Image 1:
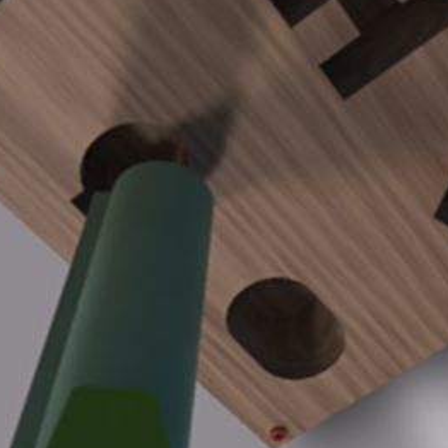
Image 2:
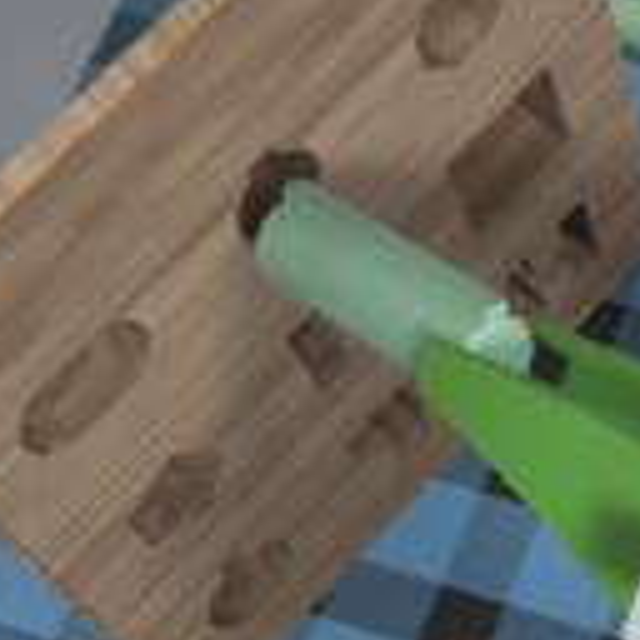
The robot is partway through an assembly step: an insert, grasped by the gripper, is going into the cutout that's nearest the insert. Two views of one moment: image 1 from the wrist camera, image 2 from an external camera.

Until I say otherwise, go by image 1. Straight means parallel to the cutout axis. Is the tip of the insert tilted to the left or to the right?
The tip is tilted to the right.
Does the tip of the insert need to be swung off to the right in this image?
No.
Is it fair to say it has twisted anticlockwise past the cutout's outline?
No
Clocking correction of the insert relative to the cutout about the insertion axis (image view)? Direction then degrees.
CCW 33 deg
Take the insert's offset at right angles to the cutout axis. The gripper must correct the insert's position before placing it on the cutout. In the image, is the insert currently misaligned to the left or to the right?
To the right
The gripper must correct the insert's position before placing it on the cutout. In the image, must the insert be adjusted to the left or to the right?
To the left
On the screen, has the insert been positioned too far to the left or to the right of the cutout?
It has been positioned too far to the right.
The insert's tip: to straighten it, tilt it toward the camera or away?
Away, by 7°.
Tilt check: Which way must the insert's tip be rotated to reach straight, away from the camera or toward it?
The tip must be rotated 7° away from the camera.
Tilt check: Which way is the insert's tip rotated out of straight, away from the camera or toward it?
The tip is rotated 7° toward the camera.
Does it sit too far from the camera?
Yes.
